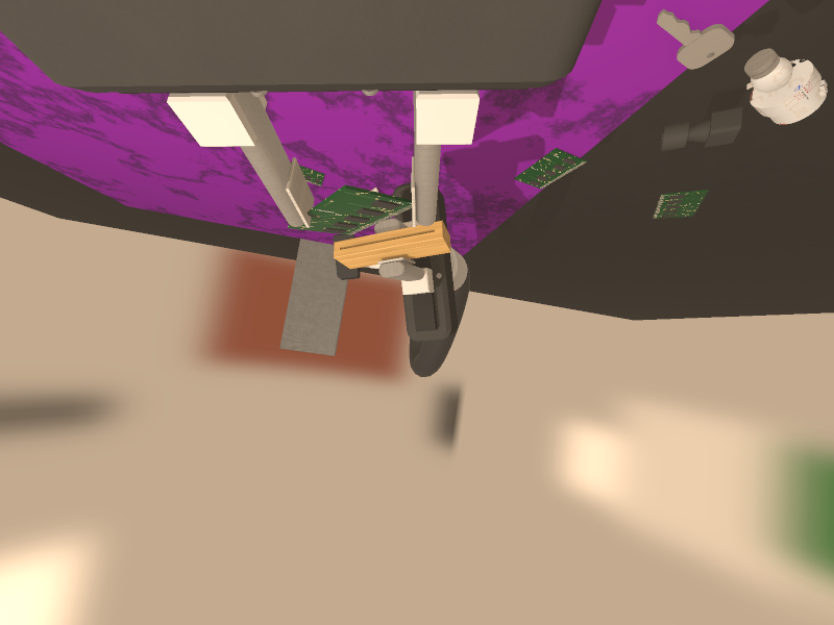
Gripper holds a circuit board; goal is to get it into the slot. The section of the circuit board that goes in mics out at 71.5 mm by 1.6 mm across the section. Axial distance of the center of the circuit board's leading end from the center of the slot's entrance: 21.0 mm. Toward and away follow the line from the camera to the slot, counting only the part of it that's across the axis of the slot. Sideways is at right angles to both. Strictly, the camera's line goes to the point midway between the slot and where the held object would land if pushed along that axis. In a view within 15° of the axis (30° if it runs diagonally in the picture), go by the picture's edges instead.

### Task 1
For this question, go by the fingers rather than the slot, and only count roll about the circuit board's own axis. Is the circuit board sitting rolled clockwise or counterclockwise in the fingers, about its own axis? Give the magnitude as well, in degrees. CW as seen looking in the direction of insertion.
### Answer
counterclockwise, 6 deg

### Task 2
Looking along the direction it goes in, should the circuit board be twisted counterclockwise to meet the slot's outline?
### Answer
Yes.

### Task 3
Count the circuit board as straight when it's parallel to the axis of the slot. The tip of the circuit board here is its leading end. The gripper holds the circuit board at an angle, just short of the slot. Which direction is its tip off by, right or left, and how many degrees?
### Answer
Right, 32 degrees

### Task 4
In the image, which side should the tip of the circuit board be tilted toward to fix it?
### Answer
Left

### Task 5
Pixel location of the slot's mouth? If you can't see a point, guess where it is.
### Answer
(384, 239)

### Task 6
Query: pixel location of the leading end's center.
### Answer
(380, 220)

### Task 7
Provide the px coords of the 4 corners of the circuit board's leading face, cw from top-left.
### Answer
(352, 232), (417, 202), (417, 205), (352, 234)

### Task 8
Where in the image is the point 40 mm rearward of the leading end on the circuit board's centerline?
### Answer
(318, 211)

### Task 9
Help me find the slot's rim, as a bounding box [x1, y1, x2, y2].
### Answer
[341, 229, 433, 249]

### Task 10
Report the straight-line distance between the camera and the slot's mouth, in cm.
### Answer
21.4 cm

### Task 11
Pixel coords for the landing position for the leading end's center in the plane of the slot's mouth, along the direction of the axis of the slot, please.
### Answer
(393, 236)

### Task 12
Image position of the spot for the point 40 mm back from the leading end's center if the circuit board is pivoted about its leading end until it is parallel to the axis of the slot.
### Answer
(345, 180)
